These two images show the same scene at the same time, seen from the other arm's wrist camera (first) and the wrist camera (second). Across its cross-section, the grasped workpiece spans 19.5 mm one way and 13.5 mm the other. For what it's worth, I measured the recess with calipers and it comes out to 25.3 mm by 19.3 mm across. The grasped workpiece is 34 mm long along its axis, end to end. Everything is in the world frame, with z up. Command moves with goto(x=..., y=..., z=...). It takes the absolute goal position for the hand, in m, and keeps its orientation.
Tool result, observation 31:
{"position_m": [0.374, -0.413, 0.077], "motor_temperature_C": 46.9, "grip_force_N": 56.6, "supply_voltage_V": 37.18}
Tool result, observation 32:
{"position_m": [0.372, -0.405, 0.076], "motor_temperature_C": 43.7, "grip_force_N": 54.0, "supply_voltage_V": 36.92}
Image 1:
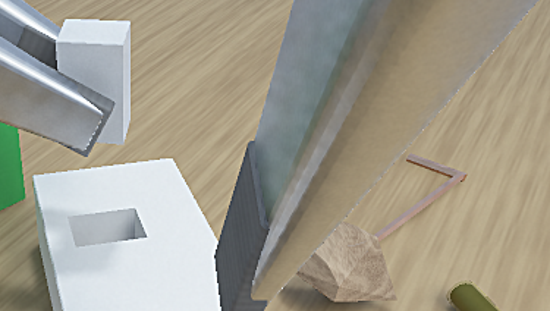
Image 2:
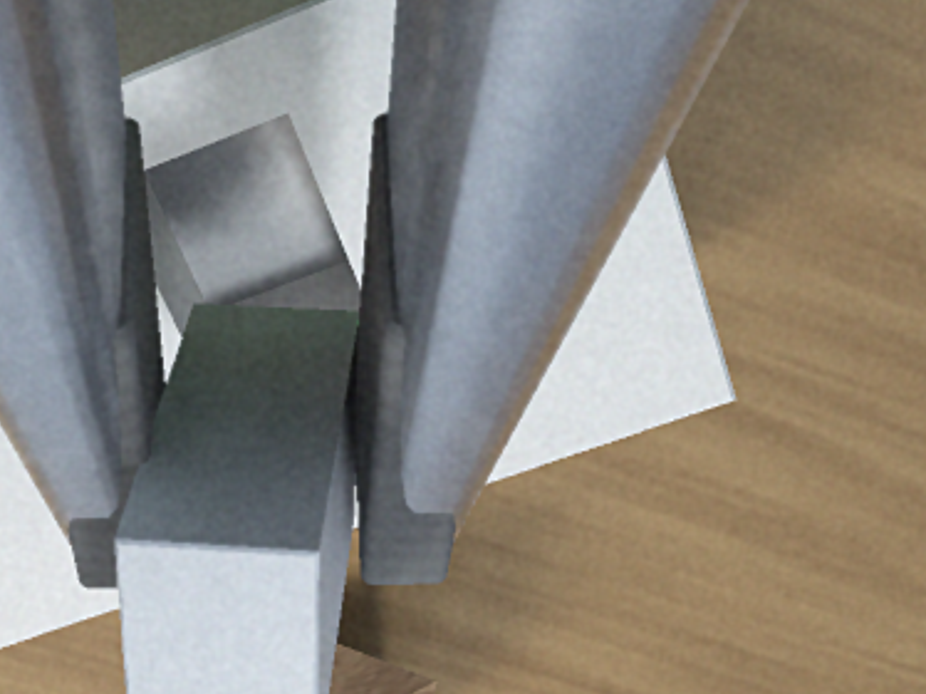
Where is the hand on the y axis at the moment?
-0.405

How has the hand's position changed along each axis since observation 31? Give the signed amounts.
[-0.002, 0.008, -0.001]

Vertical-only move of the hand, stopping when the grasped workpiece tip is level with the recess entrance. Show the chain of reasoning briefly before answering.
Now at [0.372, -0.405, 0.076]
Move by [0.000, 0.000, -0.036]
x: 0.372 + 0.000 = 0.372
y: -0.405 + 0.000 = -0.405
z: 0.076 - 0.036 = 0.040
So: goto(x=0.372, y=-0.405, z=0.040)
